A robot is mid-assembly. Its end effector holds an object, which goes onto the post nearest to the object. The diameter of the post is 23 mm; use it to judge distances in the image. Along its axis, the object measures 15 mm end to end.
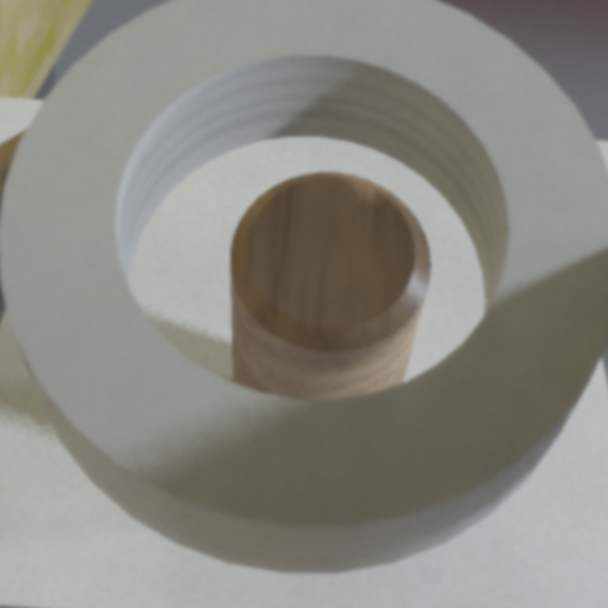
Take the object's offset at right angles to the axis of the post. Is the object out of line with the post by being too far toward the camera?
Yes
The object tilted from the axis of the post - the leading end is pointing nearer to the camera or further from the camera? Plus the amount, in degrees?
0°
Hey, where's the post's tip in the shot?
(331, 249)
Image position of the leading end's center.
(307, 285)
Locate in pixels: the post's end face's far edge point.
(338, 177)
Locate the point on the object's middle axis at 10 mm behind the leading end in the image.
(311, 236)
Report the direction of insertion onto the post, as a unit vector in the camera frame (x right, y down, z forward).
[-0.04, 0.56, 0.83]
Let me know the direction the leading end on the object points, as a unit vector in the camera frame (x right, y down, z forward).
[-0.04, 0.56, 0.83]
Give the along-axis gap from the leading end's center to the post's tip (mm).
14.0
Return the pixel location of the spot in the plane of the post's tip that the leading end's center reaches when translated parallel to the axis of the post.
(302, 344)
